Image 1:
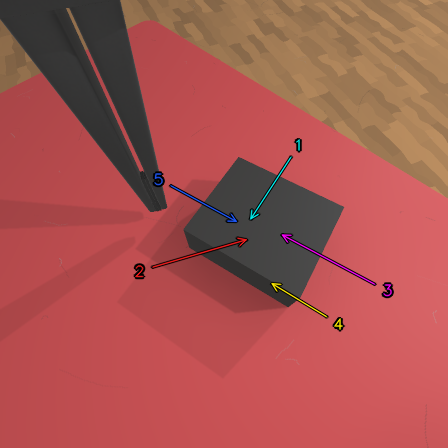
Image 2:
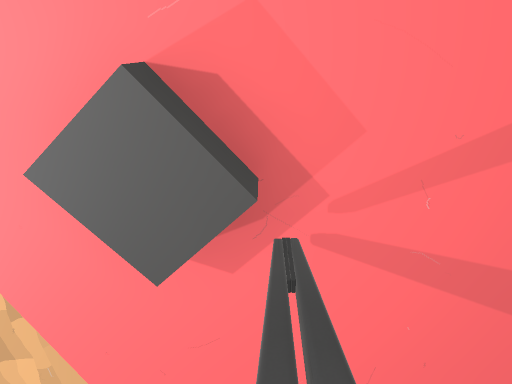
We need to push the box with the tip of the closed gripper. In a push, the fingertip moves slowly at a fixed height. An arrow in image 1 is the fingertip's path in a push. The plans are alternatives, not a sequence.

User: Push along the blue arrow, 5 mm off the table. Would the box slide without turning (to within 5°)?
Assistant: Yes

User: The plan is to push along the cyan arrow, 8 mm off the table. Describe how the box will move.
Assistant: It slides, and turns counterclockwise by about 20° (seen from above).
